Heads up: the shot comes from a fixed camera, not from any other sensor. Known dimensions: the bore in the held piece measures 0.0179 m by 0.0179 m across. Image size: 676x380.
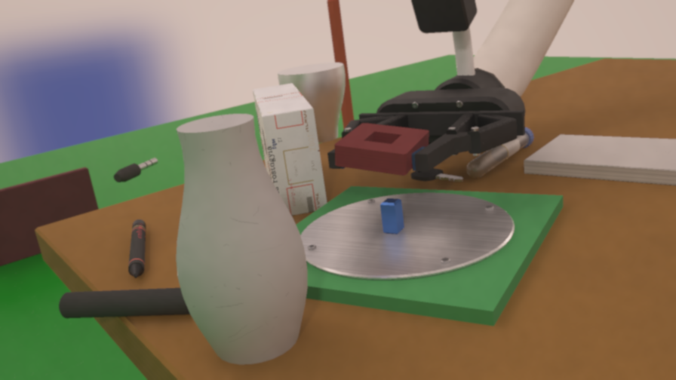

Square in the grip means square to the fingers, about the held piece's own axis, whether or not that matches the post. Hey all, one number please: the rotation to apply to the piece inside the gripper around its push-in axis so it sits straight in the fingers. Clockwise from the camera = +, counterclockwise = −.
3.7°
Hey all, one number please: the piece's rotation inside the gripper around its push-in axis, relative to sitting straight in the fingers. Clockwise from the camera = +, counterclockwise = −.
-3.7°
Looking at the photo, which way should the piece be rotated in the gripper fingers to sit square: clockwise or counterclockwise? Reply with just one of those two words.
clockwise
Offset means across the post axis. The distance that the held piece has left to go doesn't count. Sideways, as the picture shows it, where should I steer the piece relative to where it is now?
Further right
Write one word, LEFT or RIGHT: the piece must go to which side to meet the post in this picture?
RIGHT
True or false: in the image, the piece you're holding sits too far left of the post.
True
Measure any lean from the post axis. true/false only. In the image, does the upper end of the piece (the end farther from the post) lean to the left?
false
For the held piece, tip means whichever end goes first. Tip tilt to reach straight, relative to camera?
5.6° toward the camera.
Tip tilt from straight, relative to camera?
5.6° away from the camera.
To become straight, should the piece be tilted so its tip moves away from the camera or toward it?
It should be tilted so its tip moves toward the camera.
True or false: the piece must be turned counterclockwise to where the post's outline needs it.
False
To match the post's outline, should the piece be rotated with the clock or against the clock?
with
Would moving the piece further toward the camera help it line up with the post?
Yes
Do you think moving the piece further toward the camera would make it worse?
No
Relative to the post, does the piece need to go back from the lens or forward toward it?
Forward toward the lens, 26.1 mm.
